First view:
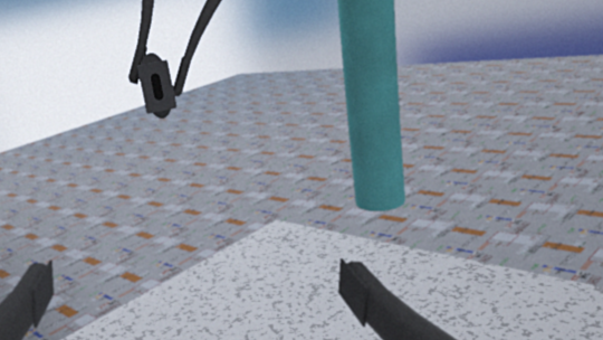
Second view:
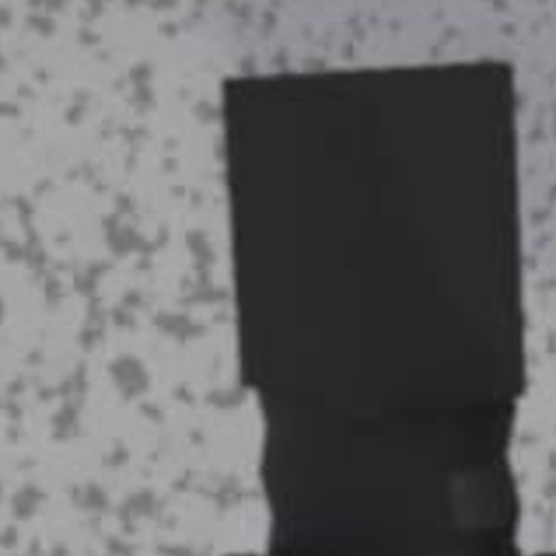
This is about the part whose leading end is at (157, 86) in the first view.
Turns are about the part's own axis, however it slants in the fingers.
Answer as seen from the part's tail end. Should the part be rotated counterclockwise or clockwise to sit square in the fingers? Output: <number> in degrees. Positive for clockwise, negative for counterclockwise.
-27

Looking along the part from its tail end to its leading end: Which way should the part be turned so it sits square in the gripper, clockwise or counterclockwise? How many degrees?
27° counterclockwise
